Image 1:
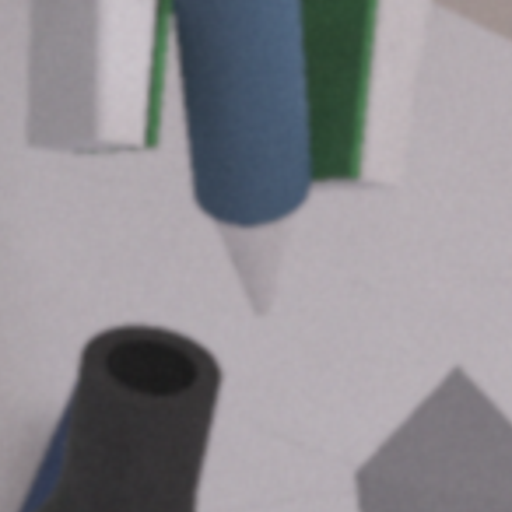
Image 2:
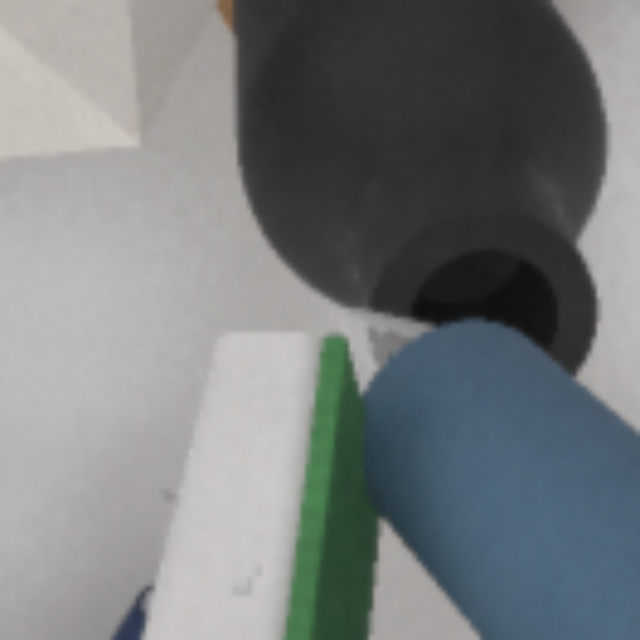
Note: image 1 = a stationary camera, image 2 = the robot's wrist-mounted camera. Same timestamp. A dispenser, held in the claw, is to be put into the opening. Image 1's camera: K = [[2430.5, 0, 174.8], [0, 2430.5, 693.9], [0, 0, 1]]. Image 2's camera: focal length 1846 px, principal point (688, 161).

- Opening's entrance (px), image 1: (151, 367)
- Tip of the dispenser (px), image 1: (263, 309)
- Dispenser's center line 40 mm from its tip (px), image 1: (237, 25)
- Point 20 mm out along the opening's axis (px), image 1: (177, 229)
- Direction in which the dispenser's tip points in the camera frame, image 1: [0.10, 0.64, 0.76]
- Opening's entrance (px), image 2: (484, 320)
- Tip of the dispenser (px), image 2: (354, 322)
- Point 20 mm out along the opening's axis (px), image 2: (523, 438)
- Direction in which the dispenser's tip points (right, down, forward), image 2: [-0.49, -0.27, 0.83]
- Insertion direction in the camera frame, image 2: [-0.23, -0.31, 0.92]
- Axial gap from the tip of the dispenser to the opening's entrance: 11.7 mm
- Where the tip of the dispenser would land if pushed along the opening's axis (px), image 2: (344, 260)
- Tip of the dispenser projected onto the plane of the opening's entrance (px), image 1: (245, 388)
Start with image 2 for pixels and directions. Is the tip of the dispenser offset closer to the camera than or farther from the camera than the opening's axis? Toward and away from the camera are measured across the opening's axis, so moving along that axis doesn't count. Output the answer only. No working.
Closer
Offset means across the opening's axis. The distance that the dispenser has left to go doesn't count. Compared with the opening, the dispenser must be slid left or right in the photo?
Right
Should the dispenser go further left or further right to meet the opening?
right
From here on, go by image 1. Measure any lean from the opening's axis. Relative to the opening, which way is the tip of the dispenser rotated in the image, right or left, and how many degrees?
Right, 14 degrees
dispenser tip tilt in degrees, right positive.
14
